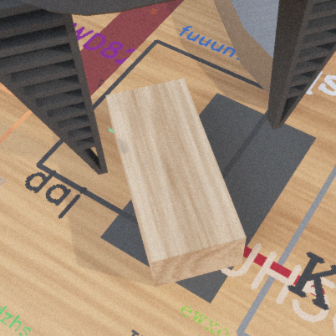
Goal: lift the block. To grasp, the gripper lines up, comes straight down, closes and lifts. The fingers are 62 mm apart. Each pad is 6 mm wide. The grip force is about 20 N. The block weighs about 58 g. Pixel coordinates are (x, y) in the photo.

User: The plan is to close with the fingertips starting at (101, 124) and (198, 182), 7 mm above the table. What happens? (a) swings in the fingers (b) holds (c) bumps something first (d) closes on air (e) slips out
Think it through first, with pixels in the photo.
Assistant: Way in: a finger hits the block at (208, 159).
Answer: c
